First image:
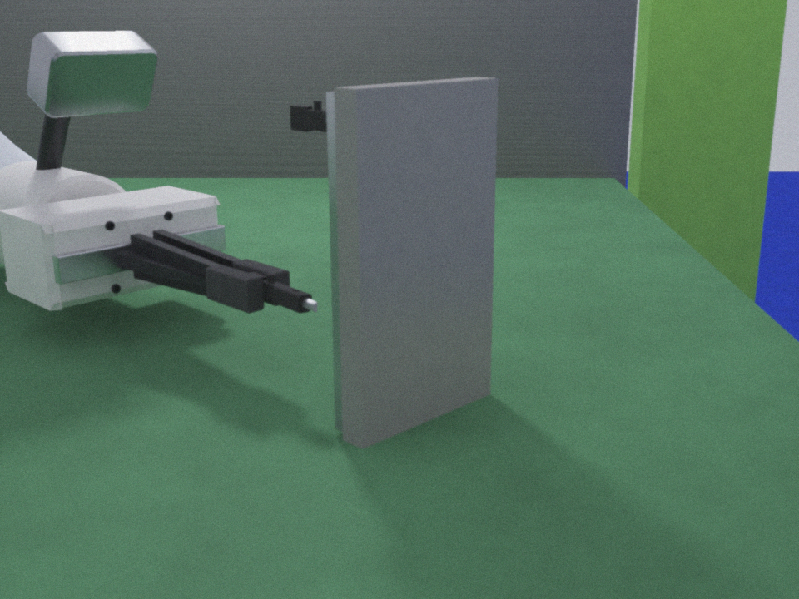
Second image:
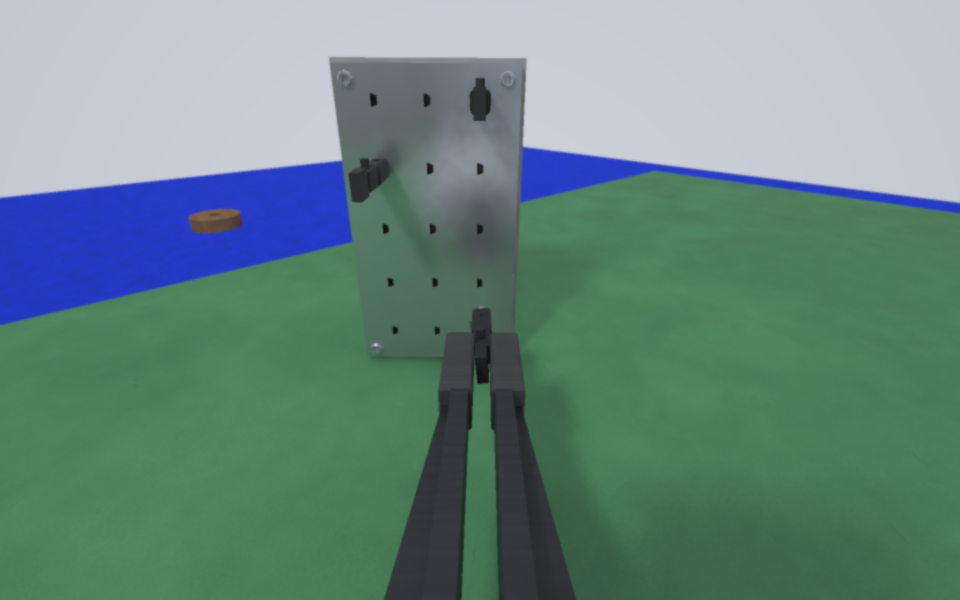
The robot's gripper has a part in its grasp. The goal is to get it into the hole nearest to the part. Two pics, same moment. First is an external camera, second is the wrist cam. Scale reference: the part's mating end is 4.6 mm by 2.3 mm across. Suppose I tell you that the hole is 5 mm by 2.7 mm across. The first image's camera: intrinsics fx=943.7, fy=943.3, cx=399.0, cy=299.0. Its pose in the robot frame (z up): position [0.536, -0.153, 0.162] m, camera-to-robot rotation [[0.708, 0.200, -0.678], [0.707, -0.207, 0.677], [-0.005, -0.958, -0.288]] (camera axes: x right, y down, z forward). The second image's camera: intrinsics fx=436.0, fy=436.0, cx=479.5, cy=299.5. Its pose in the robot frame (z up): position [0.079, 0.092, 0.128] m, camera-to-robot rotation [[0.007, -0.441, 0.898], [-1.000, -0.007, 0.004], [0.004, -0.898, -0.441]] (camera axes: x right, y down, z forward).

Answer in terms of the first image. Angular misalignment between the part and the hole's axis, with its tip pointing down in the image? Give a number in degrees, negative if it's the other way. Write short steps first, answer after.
Tip at (315, 307)
30 mm back along its center line: (271, 291)
If it were straight, that would be at (271, 293)
The difference has a component of 2.6 px up in the image
At about 2.25 px/mm, that's 2.6 / 2.25 = 1.2 mm
Its tail end leans asin(1.2 / 30) = 2° that way, so its tip points down in the image
=> 2
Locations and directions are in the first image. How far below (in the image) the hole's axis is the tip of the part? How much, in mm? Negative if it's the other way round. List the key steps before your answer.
Tip at (315, 307), hole at (362, 321)
Gap along the axis ≈ 28.0 mm
Pushed straight in, it lands at (360, 321)
Its miss has a component of 1.2 px down in the image
Scale that way ≈ 2.48 px/mm
Offset = 1.2 / 2.48 = 0.5 mm
=> 0.5
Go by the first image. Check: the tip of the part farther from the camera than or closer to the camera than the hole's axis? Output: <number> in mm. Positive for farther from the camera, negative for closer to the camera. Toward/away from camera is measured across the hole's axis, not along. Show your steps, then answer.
The first image: tip at (315, 307), hole at (362, 321)
The second image: tip at (482, 310), hole at (479, 282)
Let g be the gap along the axis, d the offset away from the first image's camera, and s the offset downward in the first image
s ≈ 0.5 mm
In the first image it looks 20.7 mm out along the axis: 0.71 g - 0.7 d = 20.7
In the second image it looks 1.2 mm across the axis (right is positive): -0.9 d + 0.45 s = 1.2
Solving: g = 28.1 mm, d = -1.1 mm
=> -1.1
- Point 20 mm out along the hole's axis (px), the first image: (329, 310)
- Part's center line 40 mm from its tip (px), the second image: (481, 361)
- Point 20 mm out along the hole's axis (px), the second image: (479, 301)
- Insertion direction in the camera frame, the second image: [0.01, -0.44, 0.90]
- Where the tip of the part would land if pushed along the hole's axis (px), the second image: (482, 282)
